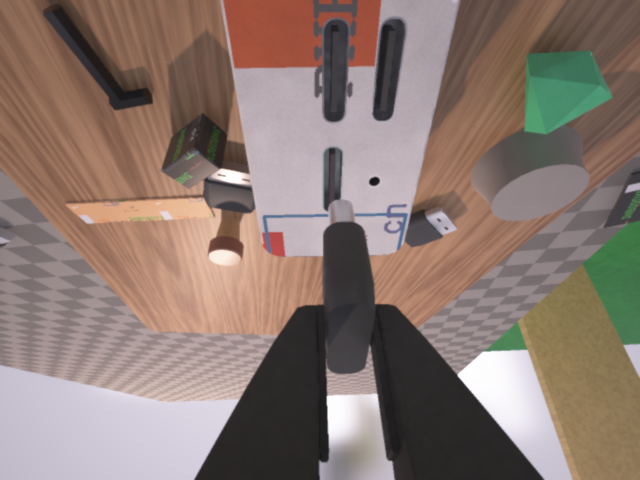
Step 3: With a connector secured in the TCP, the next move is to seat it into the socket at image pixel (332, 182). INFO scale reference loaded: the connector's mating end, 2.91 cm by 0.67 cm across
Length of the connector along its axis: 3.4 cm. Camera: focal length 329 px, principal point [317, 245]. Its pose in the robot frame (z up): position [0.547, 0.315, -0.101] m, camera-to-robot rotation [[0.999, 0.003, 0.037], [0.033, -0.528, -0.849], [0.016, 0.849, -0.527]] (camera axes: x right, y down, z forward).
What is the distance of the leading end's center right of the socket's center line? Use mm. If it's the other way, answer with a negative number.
+0.6
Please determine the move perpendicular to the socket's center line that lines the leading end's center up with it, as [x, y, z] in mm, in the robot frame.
[0.3, -5.8, 1.6]
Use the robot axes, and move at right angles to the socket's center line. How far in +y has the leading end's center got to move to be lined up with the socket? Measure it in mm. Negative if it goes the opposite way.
-5.8
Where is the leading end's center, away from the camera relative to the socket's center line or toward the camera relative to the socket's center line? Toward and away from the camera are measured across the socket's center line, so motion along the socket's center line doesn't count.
Toward
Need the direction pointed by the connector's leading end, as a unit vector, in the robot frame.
[0.01, -0.26, -0.97]
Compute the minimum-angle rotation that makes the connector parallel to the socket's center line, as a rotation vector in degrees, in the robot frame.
[0, 0, 0]
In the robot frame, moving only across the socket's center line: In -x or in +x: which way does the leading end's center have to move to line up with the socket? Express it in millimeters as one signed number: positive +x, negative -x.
+0.3
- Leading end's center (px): [339, 239]
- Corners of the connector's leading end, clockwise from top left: [328, 199], [353, 198], [347, 272], [327, 273]
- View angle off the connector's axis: 42.5°
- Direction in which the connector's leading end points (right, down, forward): [-0.01, -0.69, 0.73]
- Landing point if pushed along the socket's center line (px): [332, 168]
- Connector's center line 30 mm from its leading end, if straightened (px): [347, 327]
